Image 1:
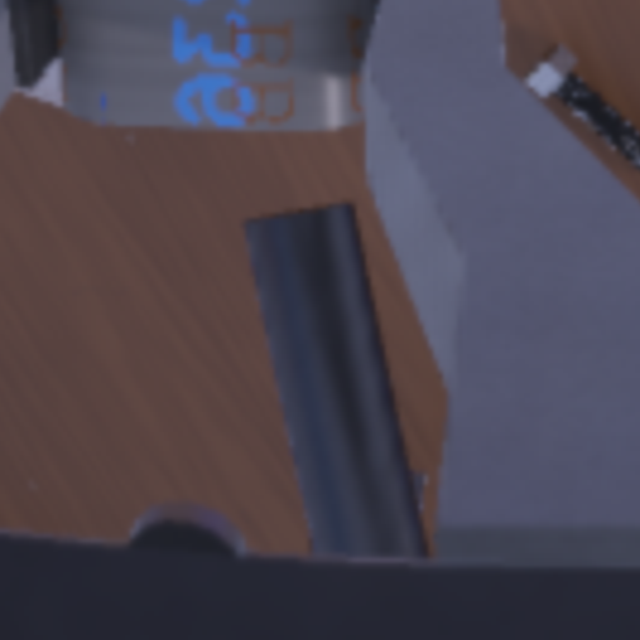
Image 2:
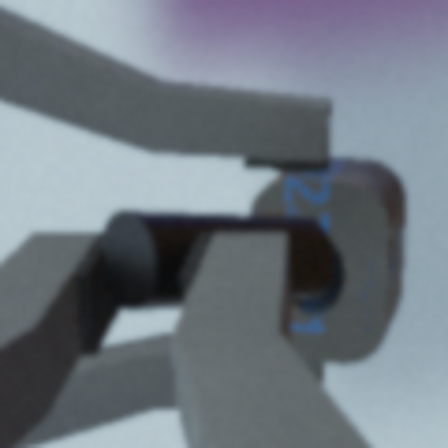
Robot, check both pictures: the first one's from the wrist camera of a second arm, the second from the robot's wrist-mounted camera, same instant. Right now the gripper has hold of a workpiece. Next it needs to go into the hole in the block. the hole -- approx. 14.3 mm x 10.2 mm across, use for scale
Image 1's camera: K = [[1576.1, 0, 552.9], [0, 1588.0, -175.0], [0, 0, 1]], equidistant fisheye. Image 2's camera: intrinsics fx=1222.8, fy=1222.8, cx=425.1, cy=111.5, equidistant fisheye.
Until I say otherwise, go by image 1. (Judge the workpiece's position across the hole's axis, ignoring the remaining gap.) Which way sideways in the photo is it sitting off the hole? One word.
right
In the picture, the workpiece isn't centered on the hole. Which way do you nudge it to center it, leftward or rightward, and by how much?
Leftward, 7.1 mm
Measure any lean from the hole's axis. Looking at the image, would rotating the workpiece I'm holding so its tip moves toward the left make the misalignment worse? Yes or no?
Yes
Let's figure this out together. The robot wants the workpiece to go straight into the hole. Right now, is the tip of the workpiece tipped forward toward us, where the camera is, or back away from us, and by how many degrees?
Back away from us, 20 degrees.
